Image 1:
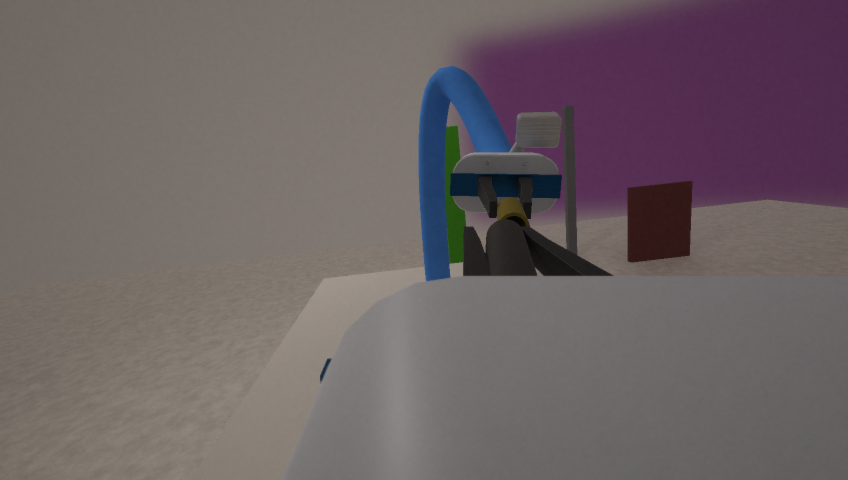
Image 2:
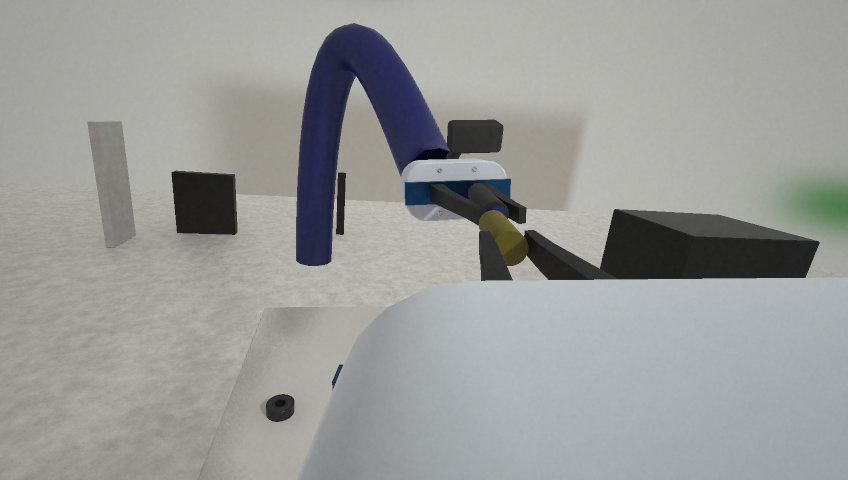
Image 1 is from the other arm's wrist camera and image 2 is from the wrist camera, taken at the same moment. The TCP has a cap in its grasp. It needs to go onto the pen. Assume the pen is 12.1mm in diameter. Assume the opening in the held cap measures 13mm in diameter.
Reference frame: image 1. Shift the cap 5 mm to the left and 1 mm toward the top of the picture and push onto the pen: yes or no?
Yes. It's already straight, so go ahead.

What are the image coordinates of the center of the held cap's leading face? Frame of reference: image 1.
(513, 227)

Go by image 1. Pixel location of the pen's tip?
(503, 229)

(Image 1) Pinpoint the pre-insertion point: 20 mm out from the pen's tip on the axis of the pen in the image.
(502, 221)

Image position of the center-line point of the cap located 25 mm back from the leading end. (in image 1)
(511, 218)

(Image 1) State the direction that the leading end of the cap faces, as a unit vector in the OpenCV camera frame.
[-0.17, 0.26, -0.95]

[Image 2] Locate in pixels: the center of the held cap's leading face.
(492, 223)

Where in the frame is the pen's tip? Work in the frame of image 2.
(499, 219)

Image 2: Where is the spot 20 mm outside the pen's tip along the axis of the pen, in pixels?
(505, 226)

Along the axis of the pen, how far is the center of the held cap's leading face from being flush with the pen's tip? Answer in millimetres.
8 mm

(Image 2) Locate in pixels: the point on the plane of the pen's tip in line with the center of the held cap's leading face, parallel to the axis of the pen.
(490, 221)

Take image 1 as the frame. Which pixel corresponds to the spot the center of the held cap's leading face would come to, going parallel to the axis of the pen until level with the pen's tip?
(514, 231)
